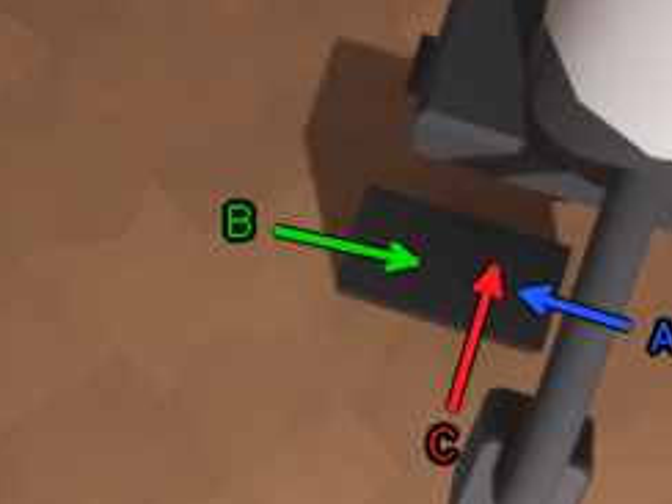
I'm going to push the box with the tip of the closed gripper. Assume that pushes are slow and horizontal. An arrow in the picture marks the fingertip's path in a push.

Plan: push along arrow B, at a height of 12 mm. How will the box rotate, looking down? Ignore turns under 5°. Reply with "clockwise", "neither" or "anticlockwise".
neither
